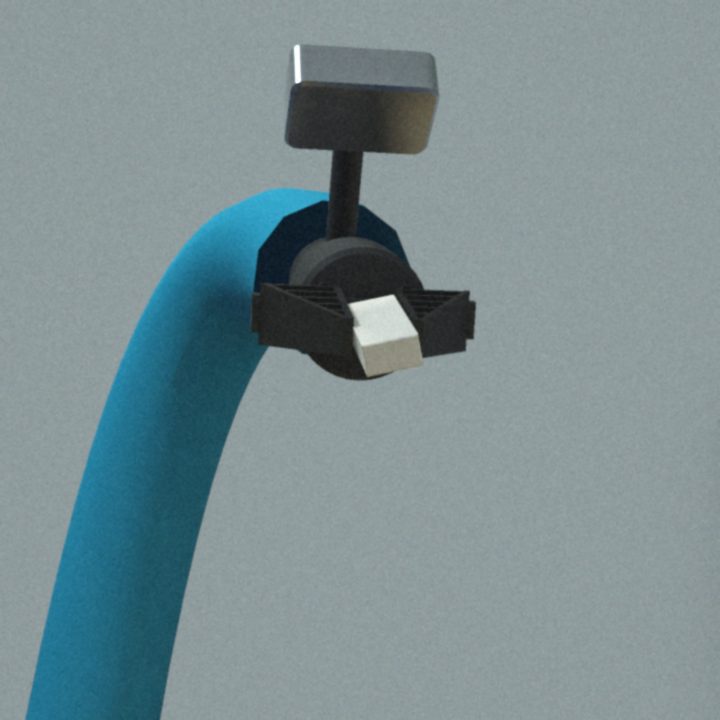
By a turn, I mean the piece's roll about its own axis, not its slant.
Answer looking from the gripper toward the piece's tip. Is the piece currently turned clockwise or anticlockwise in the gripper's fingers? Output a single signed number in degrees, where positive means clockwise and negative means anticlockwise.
+14
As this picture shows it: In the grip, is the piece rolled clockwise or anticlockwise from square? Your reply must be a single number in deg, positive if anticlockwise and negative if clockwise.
+14
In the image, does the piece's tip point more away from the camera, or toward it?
toward
